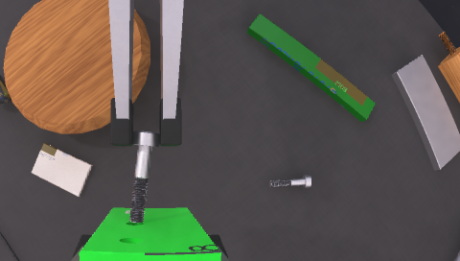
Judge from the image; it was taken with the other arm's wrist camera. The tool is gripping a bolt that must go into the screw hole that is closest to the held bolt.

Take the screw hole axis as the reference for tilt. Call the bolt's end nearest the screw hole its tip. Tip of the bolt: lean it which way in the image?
Right
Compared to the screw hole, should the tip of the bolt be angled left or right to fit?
Right.
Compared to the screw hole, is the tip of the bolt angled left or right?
Left.
